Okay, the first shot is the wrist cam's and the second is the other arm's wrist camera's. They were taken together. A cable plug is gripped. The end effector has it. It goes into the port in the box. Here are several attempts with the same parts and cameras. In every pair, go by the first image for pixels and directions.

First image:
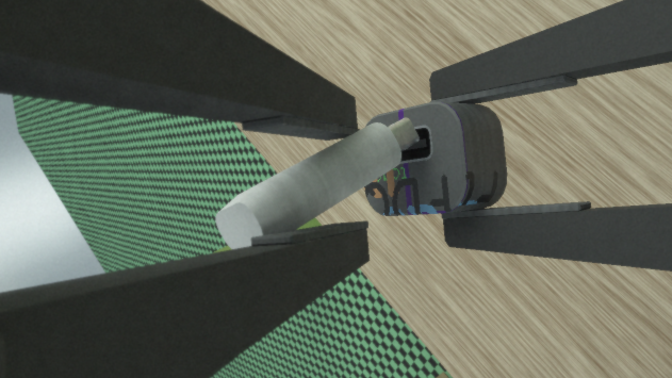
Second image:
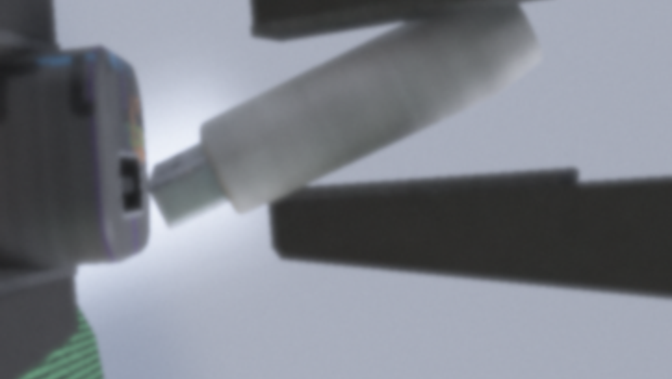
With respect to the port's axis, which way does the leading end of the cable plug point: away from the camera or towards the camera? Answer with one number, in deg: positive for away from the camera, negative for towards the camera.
2
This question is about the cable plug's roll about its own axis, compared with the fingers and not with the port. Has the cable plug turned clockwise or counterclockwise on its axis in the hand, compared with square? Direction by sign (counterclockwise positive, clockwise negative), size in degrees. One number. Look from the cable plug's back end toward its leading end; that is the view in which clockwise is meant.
11
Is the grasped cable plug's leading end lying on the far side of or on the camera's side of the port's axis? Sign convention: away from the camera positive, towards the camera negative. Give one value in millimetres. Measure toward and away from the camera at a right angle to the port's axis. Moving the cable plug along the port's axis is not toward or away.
0.2
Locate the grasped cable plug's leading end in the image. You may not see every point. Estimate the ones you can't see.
(392, 138)
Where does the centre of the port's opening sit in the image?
(403, 146)

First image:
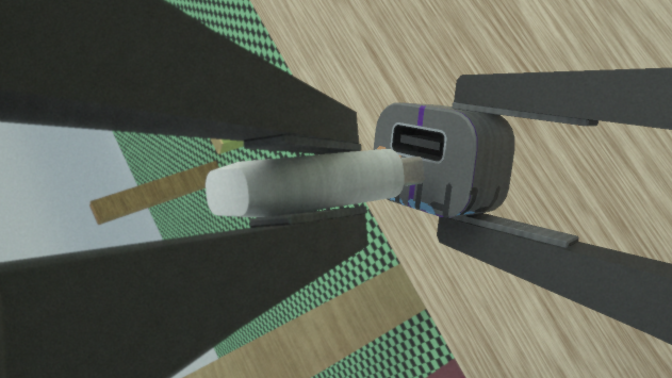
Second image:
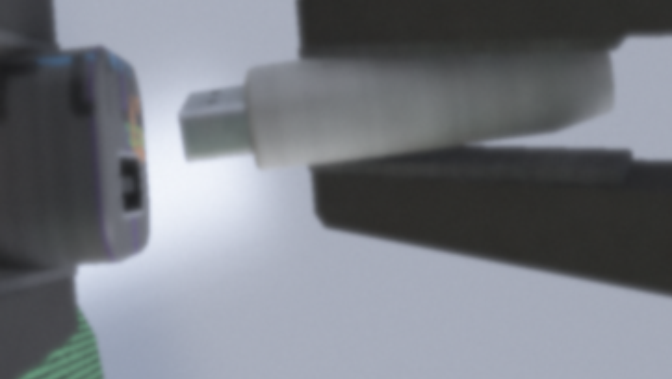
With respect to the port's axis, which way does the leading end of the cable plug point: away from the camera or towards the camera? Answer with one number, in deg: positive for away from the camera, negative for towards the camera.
0
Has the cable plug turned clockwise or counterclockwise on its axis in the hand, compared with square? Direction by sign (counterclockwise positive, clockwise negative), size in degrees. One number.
-3
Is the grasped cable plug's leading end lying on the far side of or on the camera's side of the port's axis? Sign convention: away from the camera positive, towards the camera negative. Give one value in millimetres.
-0.9
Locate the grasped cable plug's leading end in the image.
(398, 171)
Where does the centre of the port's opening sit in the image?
(417, 142)

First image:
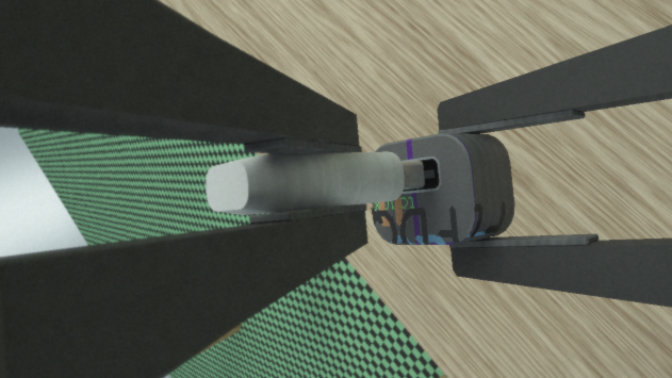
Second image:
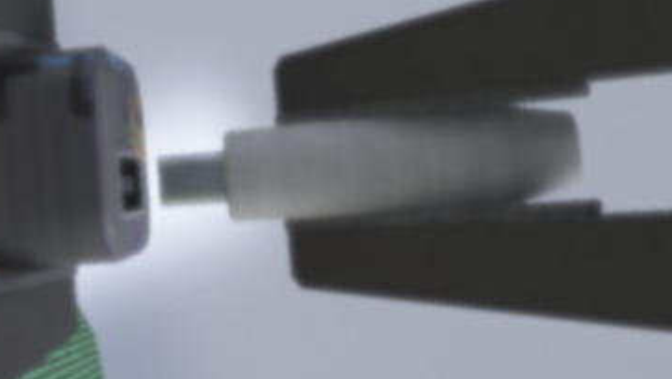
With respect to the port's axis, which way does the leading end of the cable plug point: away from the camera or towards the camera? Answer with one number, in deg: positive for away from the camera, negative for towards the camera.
0
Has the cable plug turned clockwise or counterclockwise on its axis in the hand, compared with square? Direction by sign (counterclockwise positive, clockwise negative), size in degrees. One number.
0
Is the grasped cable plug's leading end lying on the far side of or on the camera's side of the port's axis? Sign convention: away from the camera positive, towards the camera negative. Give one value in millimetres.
0.0
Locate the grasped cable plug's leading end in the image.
(398, 176)
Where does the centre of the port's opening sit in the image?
(411, 176)

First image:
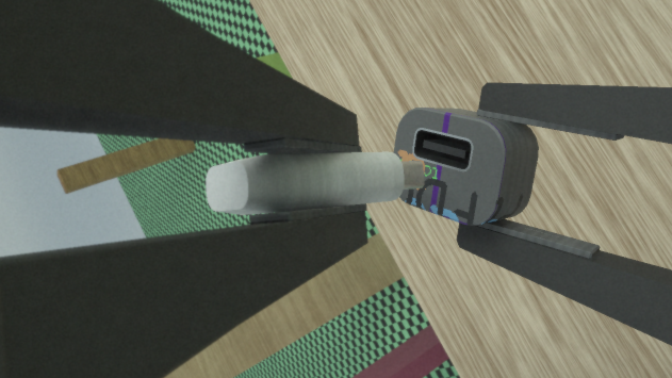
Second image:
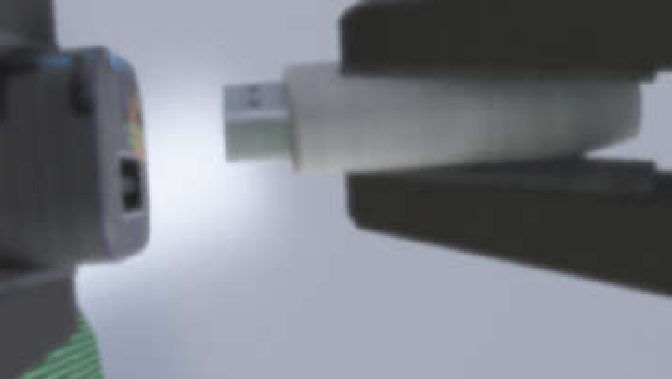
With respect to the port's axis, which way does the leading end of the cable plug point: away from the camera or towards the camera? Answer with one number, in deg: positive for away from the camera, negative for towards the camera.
-3
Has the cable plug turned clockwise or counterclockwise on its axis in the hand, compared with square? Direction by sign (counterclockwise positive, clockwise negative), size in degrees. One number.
0
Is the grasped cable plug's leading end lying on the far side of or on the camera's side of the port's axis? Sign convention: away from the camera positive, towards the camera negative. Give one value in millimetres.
4.0
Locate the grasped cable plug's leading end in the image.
(398, 176)
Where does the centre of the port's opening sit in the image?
(441, 149)
